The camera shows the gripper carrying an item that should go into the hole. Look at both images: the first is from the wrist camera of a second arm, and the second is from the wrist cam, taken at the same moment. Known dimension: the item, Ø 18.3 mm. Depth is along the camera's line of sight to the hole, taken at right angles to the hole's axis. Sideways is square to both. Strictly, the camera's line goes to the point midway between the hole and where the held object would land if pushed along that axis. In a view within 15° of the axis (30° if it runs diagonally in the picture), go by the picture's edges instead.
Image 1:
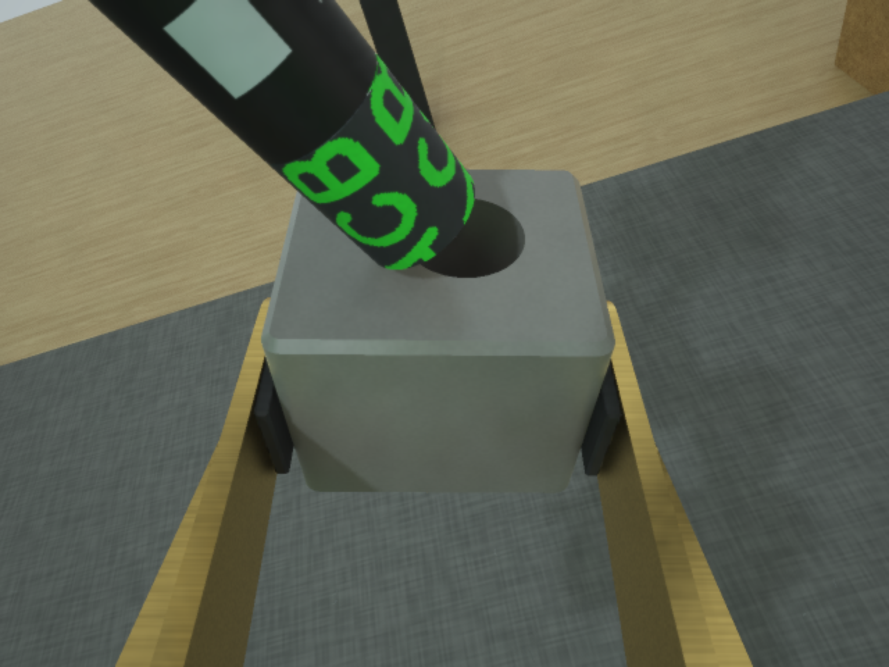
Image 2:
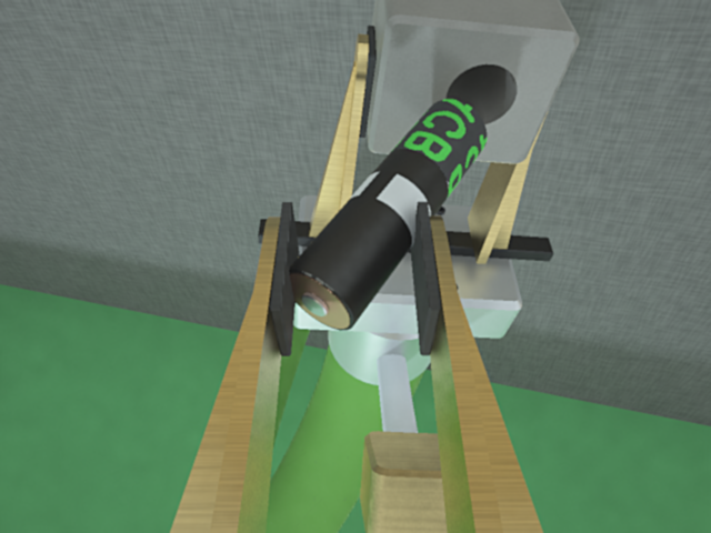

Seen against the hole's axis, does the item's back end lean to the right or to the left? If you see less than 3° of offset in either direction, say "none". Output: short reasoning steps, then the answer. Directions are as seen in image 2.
Tip at (455, 129)
50 mm back along its center line: (355, 254)
If it were straight, that would be at (485, 275)
The difference has a component of 121.5 px to the left
At about 4.59 px/mm, that's 121.5 / 4.59 = 26.5 mm
Its back end leans asin(26.5 / 50) = 32° that way, so its tip points to the right
Answer: left
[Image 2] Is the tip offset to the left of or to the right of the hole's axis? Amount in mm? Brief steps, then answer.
Tip at (455, 129), hole at (481, 96)
Gap along the axis ≈ 7.9 mm
Pushed straight in, it lands at (452, 111)
Its miss has a component of 31.4 px to the left
Scale that way ≈ 3.77 px/mm
Offset = 31.4 / 3.77 = 8.3 mm
Answer: left, 8.3 mm
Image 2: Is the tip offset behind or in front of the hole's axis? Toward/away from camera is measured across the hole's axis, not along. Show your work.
Image 2: tip at (455, 129), hole at (481, 96)
Image 1: tip at (420, 217), hole at (464, 235)
Let g be the gap along the axis, d the offset away from image 2's camera, and s the offset to the right in image 2
s ≈ -8.3 mm
In image 2 it looks 5.8 mm out along the axis: 0.58 g + 0.81 d + 0.04 s = 5.8
In image 1 it looks 2.3 mm out along the axis: 0.76 g - 0.57 d + 0.32 s = 2.3
Solving: g = 7.9 mm, d = 1.9 mm
Answer: behind
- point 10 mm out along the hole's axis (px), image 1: (466, 182)
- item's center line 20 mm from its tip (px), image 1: (329, 118)
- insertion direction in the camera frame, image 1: [-0.01, 0.65, 0.76]
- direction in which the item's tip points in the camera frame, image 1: [0.53, 0.47, 0.71]
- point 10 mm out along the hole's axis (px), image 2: (487, 118)
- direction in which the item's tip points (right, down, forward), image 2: [0.54, -0.69, 0.48]
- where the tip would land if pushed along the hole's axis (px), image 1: (421, 258)
